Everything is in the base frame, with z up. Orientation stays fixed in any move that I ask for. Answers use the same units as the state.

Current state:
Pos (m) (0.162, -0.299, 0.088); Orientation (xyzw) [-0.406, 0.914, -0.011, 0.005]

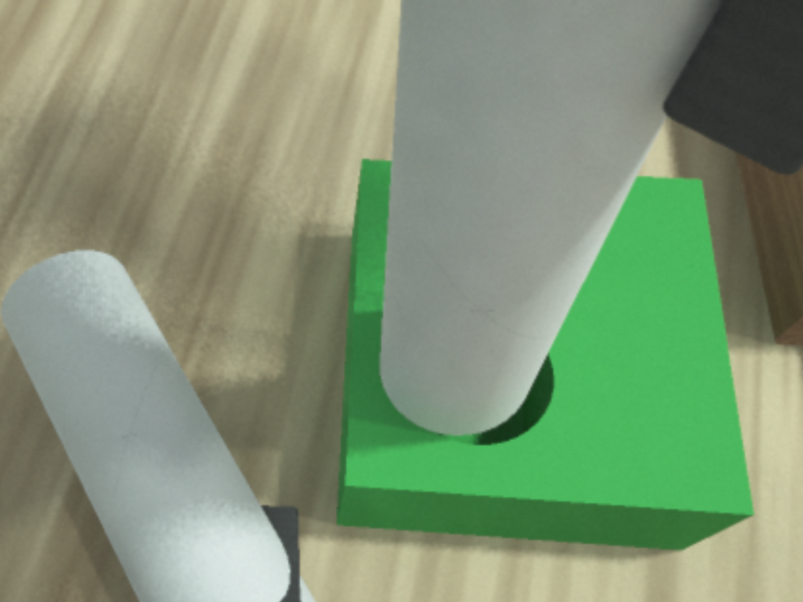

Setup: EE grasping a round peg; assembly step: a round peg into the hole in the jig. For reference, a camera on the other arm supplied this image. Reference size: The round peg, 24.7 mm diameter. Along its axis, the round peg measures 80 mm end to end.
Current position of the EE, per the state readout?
(0.162, -0.299, 0.088)
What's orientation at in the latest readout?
[-0.406, 0.914, -0.011, 0.005]
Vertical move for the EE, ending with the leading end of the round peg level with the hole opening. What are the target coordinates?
(0.162, -0.299, 0.087)
